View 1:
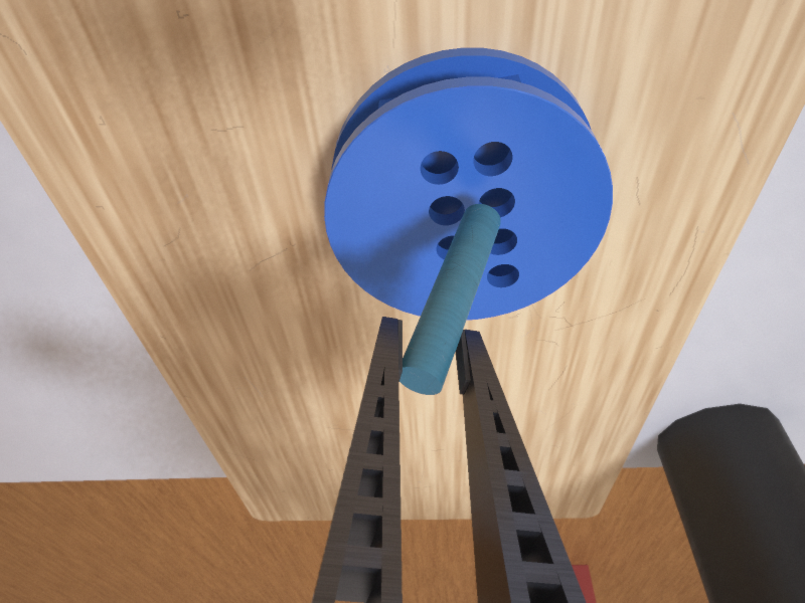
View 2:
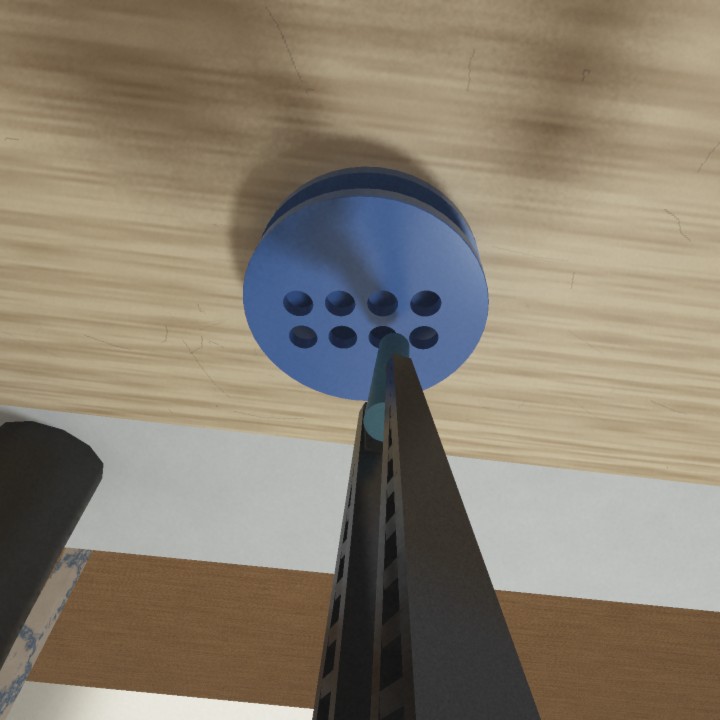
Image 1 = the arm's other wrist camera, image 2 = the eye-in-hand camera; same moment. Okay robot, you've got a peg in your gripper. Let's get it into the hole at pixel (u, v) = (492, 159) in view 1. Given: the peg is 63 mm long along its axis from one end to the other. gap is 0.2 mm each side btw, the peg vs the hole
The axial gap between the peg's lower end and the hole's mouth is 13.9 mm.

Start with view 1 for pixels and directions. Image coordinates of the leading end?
[482, 218]

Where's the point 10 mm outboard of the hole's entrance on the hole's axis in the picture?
[496, 176]

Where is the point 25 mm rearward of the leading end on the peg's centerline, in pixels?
[460, 273]

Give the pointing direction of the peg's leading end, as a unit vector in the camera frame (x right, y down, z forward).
[0.34, -0.74, 0.58]

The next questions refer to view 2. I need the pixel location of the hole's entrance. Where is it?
[423, 337]

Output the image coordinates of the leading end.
[394, 347]

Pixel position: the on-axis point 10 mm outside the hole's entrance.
[424, 352]

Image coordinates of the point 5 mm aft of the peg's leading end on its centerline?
[393, 351]

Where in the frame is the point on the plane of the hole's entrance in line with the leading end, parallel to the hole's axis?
[394, 326]

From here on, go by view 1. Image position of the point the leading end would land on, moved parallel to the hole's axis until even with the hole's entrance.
[478, 194]

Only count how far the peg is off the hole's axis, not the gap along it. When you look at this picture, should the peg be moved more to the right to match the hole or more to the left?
right

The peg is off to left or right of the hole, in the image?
Left

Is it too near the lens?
No

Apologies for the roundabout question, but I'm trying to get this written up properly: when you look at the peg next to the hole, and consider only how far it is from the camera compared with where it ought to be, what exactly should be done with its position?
Move it closer to the camera

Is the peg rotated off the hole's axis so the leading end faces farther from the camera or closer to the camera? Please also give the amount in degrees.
1 degree closer

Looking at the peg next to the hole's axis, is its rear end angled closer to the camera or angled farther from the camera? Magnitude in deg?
1 degree farther

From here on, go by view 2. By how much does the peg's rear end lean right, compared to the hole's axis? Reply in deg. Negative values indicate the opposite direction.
-1
